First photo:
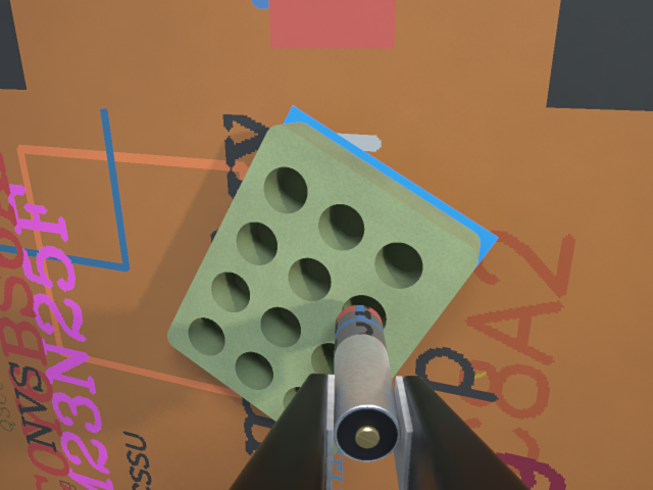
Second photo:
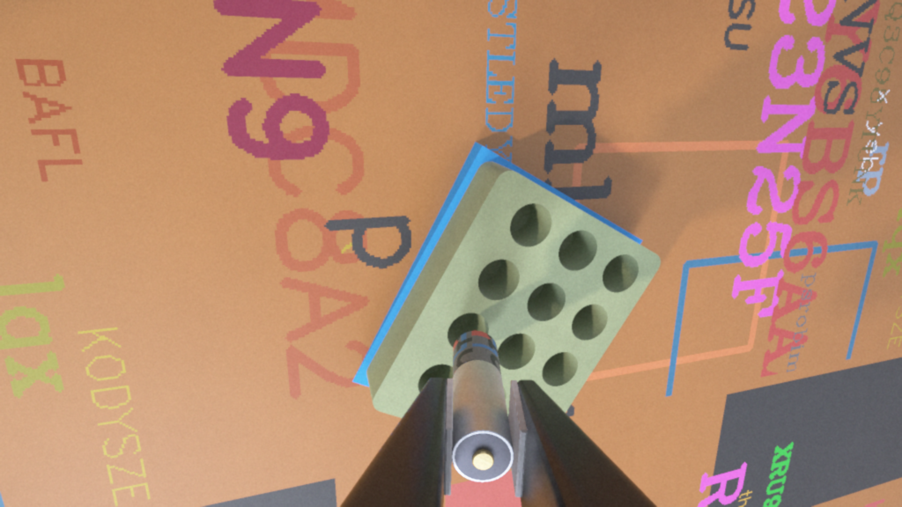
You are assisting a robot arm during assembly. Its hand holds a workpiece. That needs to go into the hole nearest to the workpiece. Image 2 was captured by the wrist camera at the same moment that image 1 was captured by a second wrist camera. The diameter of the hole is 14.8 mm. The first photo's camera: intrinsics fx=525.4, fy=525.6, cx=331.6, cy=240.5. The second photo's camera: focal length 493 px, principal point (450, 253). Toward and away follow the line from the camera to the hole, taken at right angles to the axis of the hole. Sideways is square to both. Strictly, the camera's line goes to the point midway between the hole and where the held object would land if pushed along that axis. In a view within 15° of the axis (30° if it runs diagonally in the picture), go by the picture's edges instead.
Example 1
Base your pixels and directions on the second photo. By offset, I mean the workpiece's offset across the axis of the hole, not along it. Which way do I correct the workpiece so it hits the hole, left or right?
right

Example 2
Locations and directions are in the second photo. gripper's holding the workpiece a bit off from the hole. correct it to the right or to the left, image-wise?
to the right

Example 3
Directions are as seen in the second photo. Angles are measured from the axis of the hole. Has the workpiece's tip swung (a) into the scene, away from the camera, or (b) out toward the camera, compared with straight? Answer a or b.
a

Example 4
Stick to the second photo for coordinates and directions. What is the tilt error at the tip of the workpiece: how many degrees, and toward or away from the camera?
10.0° away from the camera

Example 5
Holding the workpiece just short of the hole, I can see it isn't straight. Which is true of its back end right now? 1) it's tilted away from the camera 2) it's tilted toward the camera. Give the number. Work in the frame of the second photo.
2

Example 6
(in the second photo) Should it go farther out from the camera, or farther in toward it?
Farther in toward the camera, 0.6 mm.

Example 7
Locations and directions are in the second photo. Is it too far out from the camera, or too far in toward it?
Too far out from the camera, 0.6 mm.

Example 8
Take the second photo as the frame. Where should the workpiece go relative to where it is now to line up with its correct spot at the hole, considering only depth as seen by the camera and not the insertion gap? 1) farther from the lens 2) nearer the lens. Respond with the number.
2

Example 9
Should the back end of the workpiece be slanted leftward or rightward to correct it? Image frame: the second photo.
It should be slanted rightward.
